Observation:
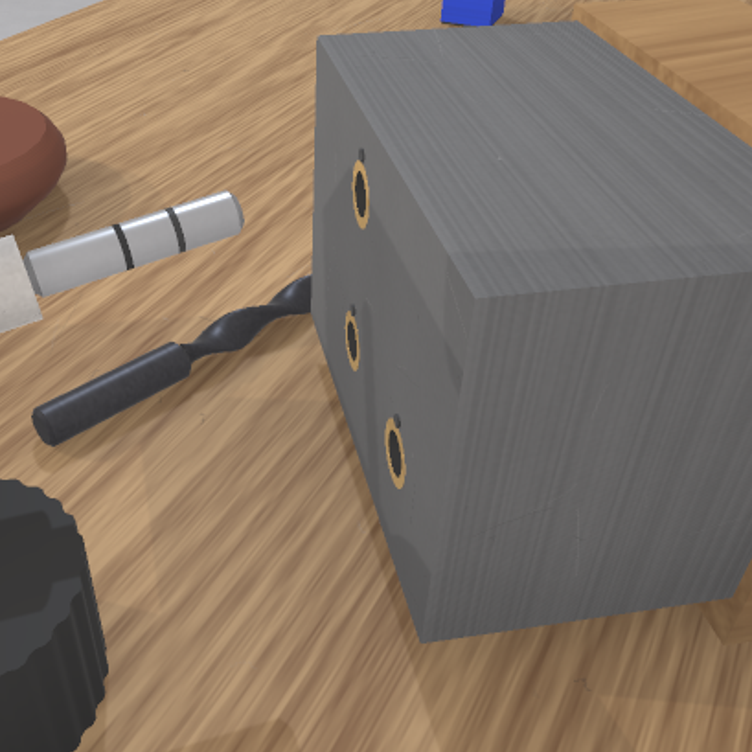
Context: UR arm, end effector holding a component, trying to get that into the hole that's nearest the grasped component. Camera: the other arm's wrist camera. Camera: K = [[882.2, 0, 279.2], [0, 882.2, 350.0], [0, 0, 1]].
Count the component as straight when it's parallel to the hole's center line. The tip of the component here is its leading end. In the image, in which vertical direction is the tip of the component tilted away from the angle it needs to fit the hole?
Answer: Up
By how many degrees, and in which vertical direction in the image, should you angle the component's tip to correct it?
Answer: 12° down
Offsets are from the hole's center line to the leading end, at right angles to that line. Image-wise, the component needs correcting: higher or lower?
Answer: Higher
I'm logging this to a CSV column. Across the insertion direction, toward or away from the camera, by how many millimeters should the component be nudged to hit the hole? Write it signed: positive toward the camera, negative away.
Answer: -3.0
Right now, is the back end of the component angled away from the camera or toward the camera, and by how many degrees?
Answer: Toward the camera, 9 degrees
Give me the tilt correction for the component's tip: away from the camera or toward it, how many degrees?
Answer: Toward the camera, 9°
